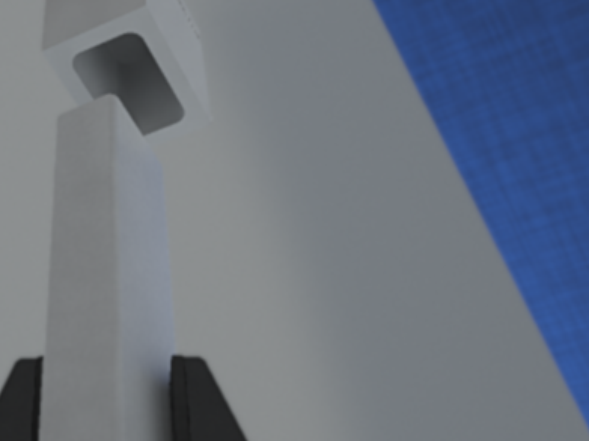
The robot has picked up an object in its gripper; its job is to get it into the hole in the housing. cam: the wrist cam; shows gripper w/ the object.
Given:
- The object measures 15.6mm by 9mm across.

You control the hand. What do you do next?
Shift the object 3 mm to the right and 3 mm nearer to the camera. Then push it straight in.
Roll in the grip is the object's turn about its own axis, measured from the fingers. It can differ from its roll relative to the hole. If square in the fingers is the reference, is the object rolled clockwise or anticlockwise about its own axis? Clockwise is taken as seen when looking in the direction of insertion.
Anticlockwise
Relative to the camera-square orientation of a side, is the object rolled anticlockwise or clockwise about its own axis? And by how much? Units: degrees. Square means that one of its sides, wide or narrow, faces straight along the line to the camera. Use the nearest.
Anticlockwise, 27.0°
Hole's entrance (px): [129, 89]
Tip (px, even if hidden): [110, 139]
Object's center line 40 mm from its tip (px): [113, 386]
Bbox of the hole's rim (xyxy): [66, 27, 189, 144]
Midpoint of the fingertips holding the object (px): [110, 369]
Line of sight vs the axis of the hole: 37.0°
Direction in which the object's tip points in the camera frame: [0.00, -0.69, 0.72]
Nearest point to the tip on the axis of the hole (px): [130, 122]
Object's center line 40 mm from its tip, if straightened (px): [113, 386]
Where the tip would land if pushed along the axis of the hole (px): [110, 105]
